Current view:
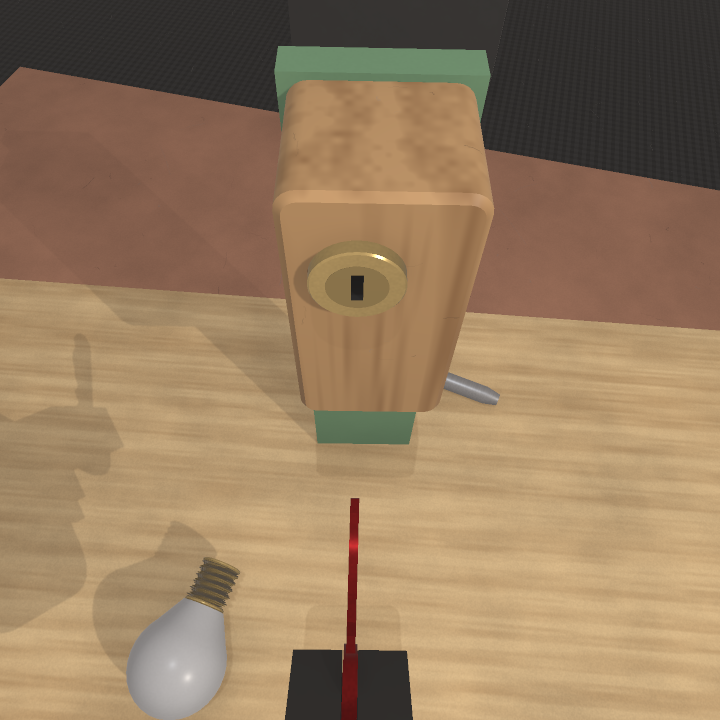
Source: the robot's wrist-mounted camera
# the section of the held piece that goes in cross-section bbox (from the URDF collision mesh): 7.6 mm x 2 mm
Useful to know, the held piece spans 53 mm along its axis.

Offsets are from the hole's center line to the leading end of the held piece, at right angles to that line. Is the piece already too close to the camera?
No

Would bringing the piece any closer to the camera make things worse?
No

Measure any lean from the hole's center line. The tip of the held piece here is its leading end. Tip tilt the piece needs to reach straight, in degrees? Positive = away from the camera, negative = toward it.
+21°
